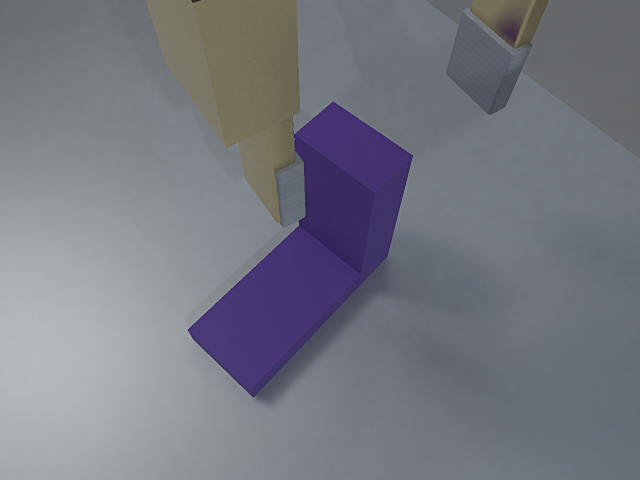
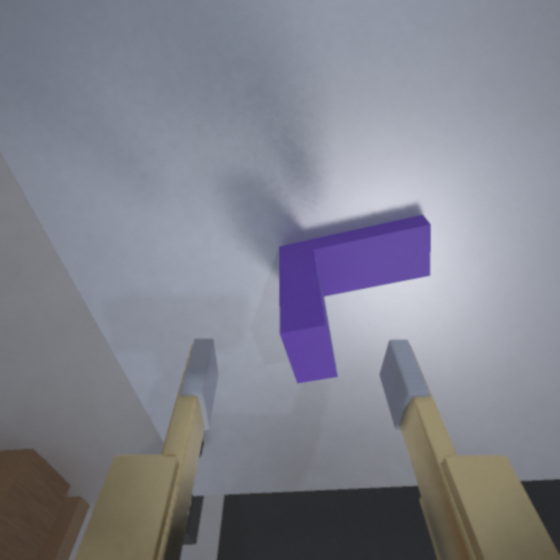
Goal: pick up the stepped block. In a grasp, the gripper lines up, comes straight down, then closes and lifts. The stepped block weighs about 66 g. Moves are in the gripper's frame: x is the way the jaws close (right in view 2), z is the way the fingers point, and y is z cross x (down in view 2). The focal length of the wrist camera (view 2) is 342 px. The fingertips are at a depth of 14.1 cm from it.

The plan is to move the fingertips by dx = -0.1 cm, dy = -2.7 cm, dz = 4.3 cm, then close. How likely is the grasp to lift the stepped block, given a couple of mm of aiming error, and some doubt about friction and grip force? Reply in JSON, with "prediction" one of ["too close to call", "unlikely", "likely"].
{"prediction": "unlikely"}

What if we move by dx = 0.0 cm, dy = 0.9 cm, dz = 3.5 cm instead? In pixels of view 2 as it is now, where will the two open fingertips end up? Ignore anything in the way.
[228, 315] and [363, 316]

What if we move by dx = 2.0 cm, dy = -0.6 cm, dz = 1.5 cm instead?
[266, 321] and [422, 322]

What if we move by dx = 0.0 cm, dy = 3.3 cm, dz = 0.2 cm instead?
[223, 401] and [369, 402]

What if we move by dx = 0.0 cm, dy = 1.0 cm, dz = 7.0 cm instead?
[235, 277] and [351, 278]

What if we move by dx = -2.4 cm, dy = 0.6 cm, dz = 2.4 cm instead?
[174, 326] and [318, 327]

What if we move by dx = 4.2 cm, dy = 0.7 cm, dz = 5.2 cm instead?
[308, 293] and [433, 294]

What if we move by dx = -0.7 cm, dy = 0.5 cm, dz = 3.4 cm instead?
[213, 311] and [350, 311]
